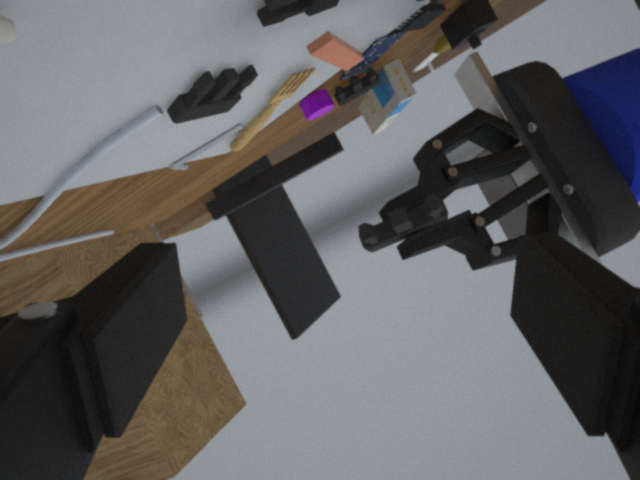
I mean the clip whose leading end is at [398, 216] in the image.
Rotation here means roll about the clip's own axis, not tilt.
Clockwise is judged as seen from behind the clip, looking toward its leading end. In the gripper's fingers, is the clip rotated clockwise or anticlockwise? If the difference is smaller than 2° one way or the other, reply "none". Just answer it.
anticlockwise

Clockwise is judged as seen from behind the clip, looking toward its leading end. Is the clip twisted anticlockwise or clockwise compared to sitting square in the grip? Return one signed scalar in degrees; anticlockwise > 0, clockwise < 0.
4

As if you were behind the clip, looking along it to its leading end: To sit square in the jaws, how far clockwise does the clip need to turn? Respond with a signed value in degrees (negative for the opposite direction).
4

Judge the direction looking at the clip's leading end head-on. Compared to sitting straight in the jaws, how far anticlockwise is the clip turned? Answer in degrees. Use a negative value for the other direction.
-4
